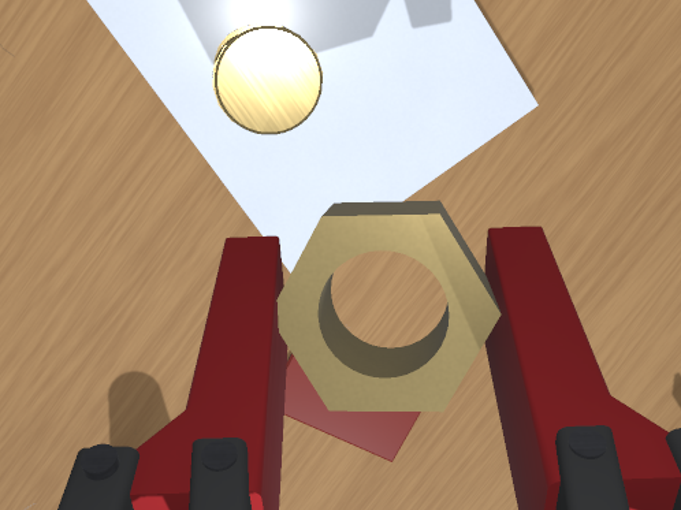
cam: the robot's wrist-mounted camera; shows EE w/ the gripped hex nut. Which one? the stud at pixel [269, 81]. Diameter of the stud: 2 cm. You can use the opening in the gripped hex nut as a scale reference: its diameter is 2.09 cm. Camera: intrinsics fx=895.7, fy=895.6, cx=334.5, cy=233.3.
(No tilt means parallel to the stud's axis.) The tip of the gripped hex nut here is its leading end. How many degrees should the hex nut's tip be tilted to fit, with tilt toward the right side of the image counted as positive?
-14°

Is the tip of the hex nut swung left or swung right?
It's swung right.

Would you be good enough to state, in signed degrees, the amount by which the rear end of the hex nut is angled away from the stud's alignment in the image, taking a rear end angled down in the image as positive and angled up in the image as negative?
-4°

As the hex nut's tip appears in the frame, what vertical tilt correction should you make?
Tip tilted up

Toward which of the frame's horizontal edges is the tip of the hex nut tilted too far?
Toward the bottom edge

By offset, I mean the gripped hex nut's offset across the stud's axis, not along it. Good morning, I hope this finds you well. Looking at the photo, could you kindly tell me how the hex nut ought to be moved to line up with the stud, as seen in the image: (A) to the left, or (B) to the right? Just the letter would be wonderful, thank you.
A

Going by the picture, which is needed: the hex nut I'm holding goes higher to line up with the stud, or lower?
higher
